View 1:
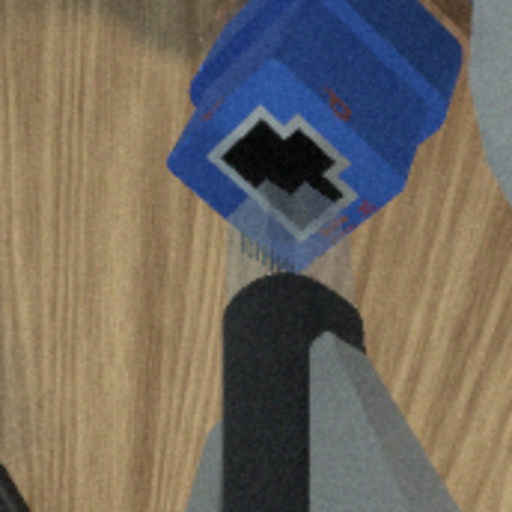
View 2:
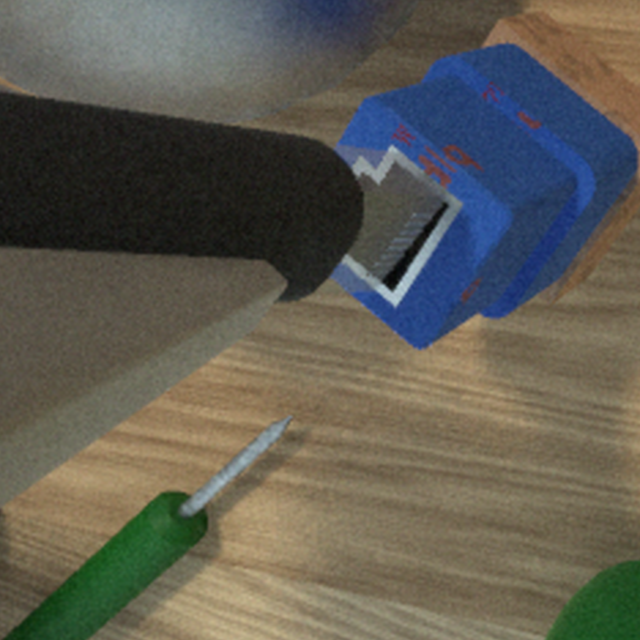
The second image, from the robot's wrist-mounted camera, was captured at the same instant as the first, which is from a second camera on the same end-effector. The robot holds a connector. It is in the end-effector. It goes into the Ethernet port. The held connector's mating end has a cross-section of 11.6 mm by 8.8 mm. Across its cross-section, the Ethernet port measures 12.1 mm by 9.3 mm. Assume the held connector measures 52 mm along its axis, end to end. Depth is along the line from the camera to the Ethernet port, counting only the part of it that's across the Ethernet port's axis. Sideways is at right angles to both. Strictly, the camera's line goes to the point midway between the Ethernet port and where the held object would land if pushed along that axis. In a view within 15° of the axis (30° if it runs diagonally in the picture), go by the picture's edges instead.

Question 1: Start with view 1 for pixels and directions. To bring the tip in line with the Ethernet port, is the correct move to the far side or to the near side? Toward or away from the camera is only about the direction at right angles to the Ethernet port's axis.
near side
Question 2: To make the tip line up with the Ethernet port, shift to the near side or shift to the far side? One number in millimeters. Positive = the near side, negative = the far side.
+2
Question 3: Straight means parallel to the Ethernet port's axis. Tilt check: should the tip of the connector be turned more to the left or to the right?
right
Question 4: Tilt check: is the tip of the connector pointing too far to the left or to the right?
left
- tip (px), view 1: (287, 225)
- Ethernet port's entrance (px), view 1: (282, 175)
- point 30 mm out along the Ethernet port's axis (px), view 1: (203, 350)
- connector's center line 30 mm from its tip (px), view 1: (298, 433)
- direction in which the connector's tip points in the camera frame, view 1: [-0.01, -0.74, 0.67]
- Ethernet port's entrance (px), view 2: (394, 227)
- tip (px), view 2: (388, 221)
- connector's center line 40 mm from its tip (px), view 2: (56, 212)
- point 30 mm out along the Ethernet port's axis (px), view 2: (179, 327)
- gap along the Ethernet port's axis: 5 mm
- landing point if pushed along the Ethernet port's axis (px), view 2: (416, 209)
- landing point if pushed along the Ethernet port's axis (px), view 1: (298, 200)
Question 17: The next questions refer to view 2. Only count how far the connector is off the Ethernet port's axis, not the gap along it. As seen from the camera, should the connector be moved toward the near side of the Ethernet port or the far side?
far
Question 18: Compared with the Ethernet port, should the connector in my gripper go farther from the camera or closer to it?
It should go farther from the camera.
